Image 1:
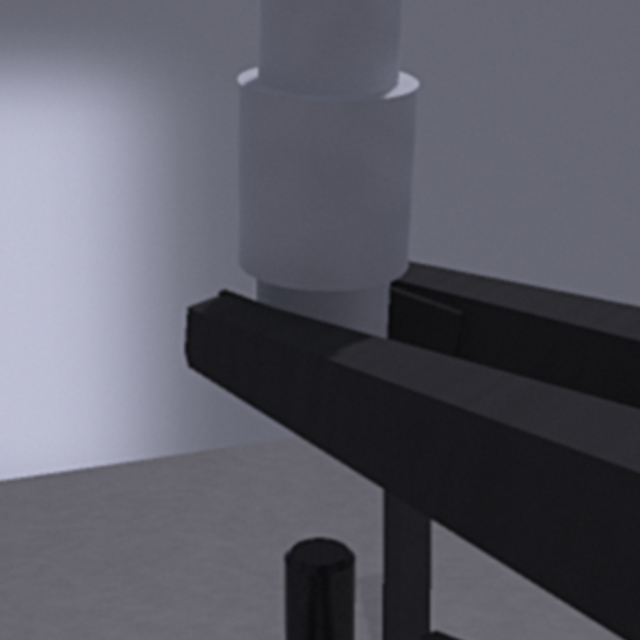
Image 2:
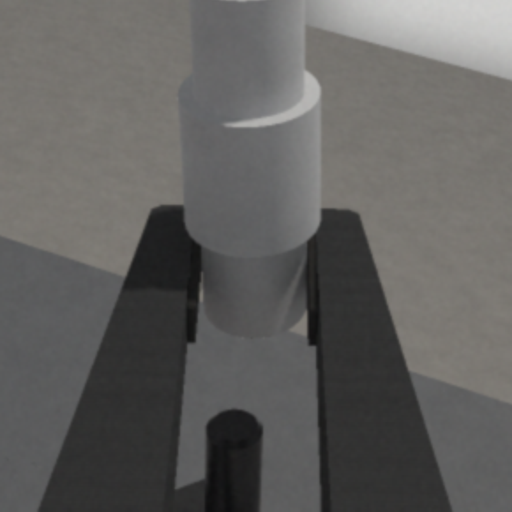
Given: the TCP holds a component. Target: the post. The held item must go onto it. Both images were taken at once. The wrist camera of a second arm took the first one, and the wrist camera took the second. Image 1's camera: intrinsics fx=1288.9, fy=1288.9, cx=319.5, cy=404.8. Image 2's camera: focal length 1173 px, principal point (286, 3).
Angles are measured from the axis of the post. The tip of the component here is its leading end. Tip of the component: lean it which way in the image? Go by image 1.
Right
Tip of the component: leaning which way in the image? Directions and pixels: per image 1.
Left
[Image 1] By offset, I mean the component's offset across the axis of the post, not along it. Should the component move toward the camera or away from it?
toward
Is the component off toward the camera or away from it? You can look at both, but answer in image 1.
away
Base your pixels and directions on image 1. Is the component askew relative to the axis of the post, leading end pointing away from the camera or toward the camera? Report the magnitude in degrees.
Away, 4°
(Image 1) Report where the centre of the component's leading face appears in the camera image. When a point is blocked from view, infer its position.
(319, 386)
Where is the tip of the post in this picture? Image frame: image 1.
(319, 550)
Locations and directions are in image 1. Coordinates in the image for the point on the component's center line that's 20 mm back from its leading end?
(324, 215)
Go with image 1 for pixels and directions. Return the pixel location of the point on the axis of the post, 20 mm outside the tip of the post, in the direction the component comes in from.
(319, 389)
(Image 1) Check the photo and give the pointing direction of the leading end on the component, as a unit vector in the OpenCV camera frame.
[-0.03, 0.90, 0.44]
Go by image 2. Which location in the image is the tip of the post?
(234, 424)
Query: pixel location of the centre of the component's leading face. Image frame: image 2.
(255, 305)
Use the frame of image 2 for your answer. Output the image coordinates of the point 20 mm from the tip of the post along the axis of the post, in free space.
(237, 307)
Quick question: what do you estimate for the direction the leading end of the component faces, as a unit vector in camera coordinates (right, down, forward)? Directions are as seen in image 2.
[0.01, 0.91, 0.41]
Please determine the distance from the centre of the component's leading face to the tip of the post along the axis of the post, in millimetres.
19 mm
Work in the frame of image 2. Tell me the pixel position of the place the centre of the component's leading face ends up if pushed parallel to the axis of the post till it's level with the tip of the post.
(252, 416)
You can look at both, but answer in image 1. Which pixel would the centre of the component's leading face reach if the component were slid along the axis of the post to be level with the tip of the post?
(319, 538)
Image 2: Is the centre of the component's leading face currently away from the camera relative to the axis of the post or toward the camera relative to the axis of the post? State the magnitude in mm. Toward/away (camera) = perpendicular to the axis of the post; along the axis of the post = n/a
Away, 2 mm
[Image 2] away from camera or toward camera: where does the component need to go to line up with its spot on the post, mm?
toward camera, 2 mm
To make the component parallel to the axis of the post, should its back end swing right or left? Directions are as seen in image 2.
Right
